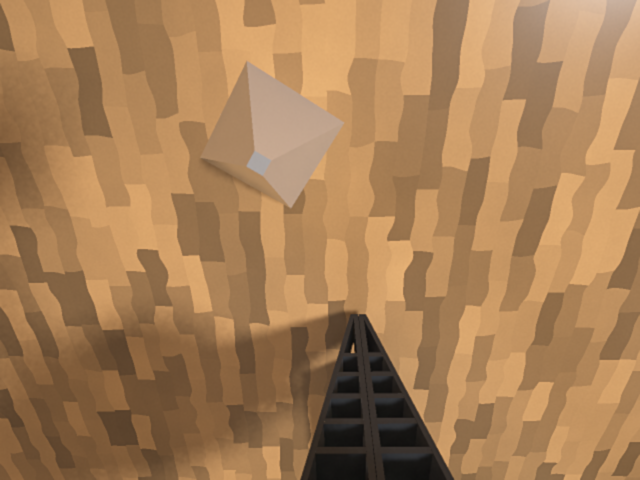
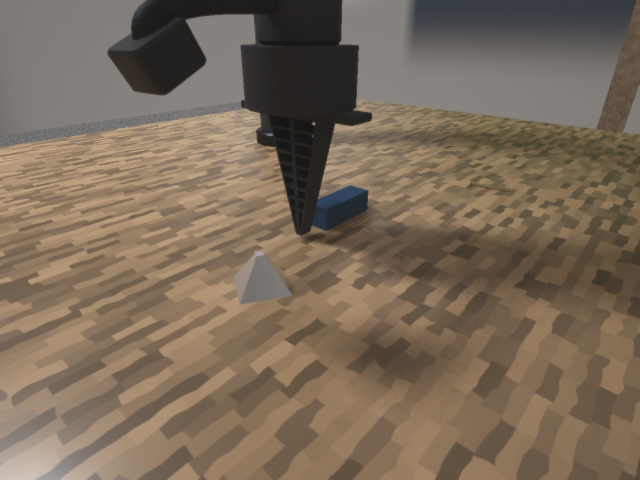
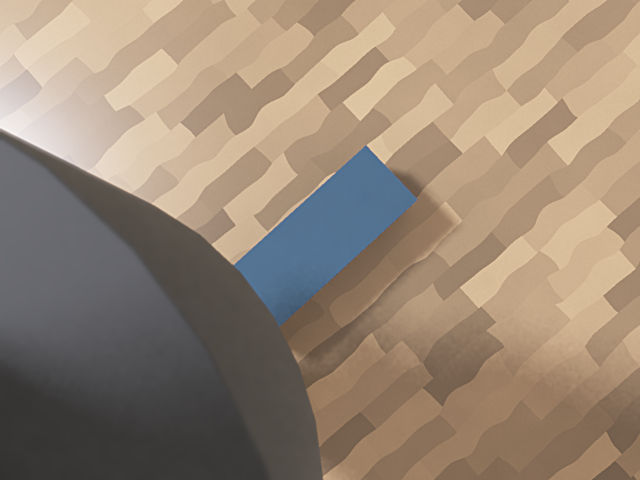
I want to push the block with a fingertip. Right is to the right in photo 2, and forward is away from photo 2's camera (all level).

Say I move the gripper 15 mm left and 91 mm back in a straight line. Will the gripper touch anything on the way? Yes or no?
Yes
